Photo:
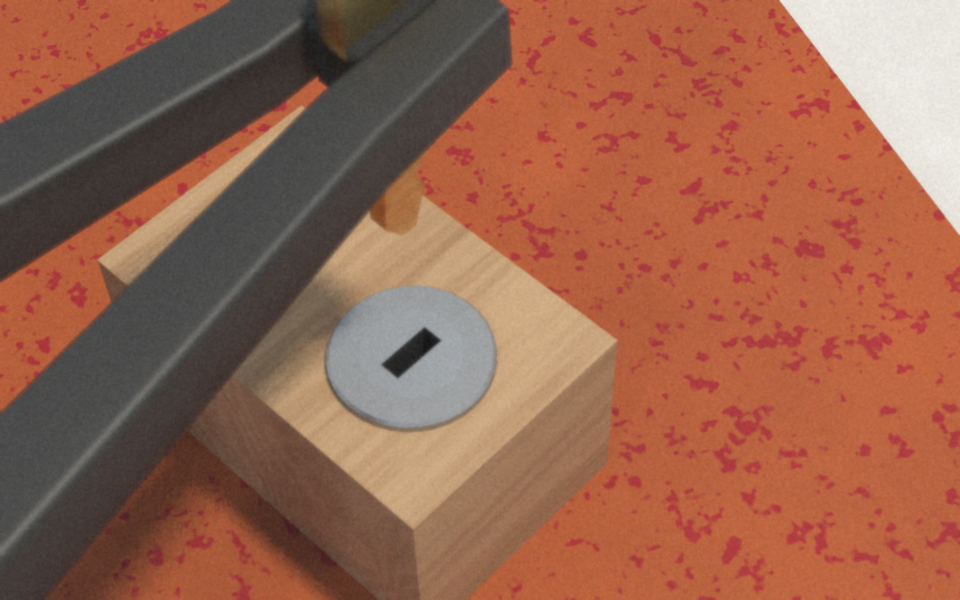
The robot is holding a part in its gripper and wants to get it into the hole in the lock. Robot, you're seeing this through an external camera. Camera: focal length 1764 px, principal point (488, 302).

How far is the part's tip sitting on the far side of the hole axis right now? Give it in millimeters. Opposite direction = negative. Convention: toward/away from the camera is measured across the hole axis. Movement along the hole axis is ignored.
1.8
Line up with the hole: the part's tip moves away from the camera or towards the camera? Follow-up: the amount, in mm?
Towards, 1.8 mm
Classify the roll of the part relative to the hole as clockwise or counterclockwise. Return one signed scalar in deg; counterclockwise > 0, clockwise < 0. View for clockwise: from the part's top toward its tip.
-1
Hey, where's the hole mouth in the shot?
(411, 352)
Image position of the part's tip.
(401, 224)
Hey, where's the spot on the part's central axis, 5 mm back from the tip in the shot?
(401, 196)
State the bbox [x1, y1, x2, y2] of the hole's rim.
[380, 326, 442, 379]
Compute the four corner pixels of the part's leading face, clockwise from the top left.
(387, 223), (401, 213), (416, 225), (402, 235)
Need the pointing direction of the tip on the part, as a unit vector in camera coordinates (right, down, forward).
[-0.03, 0.62, 0.78]
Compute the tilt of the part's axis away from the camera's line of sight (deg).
41°
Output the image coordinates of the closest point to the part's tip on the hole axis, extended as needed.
(401, 236)
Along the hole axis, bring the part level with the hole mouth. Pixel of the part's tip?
(411, 341)
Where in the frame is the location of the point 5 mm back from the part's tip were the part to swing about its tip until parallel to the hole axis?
(399, 197)
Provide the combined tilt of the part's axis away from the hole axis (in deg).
4°
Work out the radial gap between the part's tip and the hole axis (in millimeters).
1.8 mm
